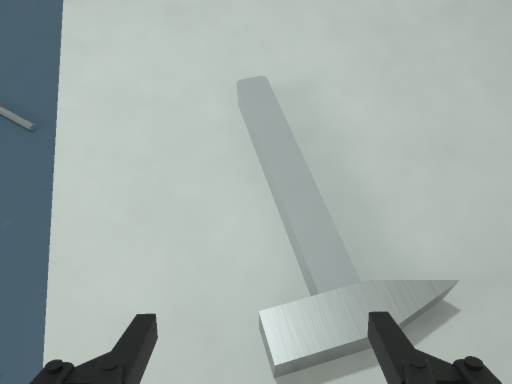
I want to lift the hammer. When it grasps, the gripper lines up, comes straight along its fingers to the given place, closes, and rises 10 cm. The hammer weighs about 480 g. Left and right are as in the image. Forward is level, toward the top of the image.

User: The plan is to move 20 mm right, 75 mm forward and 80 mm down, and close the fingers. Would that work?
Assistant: No.
